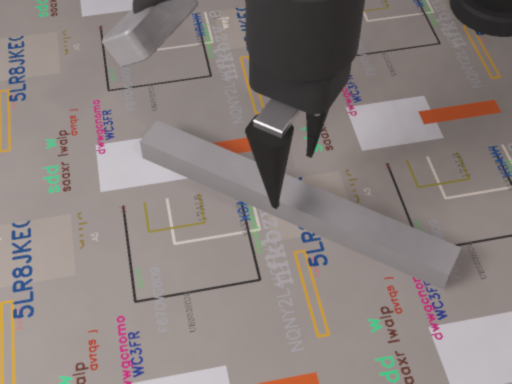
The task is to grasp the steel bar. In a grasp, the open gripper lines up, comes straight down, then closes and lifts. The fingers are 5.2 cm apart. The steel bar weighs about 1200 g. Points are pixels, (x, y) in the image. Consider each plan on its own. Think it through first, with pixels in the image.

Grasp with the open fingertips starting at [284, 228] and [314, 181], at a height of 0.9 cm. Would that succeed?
Way in: clear.
The fingers overlap it by 1.2 cm from their tips.
Width at the pads: 2.6 cm
Once gripped, the pads press on it head-on.
Weight: about 1200 g
Center of mass: [291, 200], 0.7 cm horizontally from the middle of where it's gripped
The pads can hold that.
Answer: Yes.

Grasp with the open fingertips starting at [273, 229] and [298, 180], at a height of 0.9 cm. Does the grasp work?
Way in: clear.
The fingers overlap it by 1.3 cm from their tips.
Width at the pads: 2.6 cm
Once gripped, the pads press on it about 5° from head-on.
Weight: about 1200 g
Center of mass: [291, 200], 0.3 cm horizontally from the middle of where it's gripped
The pads can hold that.
Answer: Yes.
